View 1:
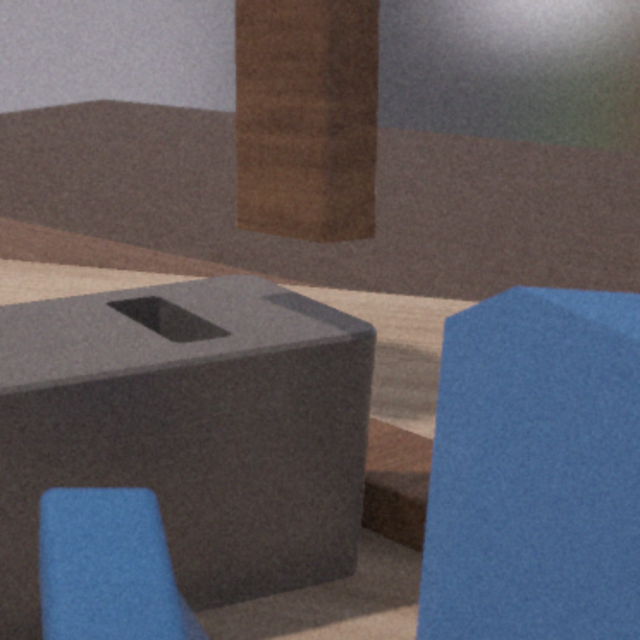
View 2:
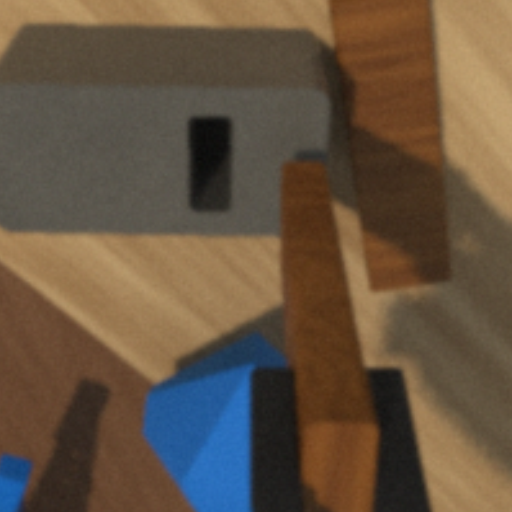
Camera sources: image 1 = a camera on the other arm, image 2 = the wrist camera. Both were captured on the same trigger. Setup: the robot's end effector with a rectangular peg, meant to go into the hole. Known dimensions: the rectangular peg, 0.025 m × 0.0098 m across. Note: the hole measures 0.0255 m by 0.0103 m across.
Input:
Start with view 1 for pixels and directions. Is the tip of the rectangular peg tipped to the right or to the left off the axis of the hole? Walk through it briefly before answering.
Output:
Tip at (302, 232)
30 mm back along its center line: (303, 34)
If it were straight, that would be at (315, 34)
The difference has a component of 10.7 px to the left
At about 6.83 px/mm, that's 10.7 / 6.83 = 1.6 mm
Its tail end leans asin(1.6 / 30) = 3° that way, so its tip points to the right
Answer: Right
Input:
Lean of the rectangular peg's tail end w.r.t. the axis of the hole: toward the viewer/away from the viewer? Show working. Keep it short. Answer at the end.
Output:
If it were straight, the rectangular peg would be seen about 77° from end-on
It's seen about 82° from end-on
Its tail end leans 82 - 77 = 5° away from the viewer, so its tip points toward the viewer
Answer: Away
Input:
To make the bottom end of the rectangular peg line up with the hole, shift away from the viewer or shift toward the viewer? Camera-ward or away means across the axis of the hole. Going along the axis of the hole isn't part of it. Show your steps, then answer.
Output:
View 1: tip at (302, 232), hole at (166, 318)
View 2: tip at (301, 212), hole at (210, 165)
Let g be the gap along the axis, d the offset away from view 1's camera, and s the offset to the right in view 1
s ≈ 20.8 mm
In view 1 it looks 13.8 mm out along the axis: 0.96 g + 0.28 d - 0.02 s = 13.8
In view 2 it looks 9.0 mm out along the axis: 0.47 g - 0.78 d + 0.41 s = 9.0
Solving: g = 12.7 mm, d = 7.1 mm
Answer: Toward
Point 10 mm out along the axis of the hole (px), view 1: (167, 256)
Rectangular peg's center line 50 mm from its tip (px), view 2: (316, 333)
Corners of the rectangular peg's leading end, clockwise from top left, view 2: (281, 161), (325, 161), (321, 260), (279, 260)
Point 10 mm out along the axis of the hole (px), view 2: (208, 186)
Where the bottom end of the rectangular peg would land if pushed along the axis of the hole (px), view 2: (299, 185)
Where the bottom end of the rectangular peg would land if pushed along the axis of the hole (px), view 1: (298, 309)
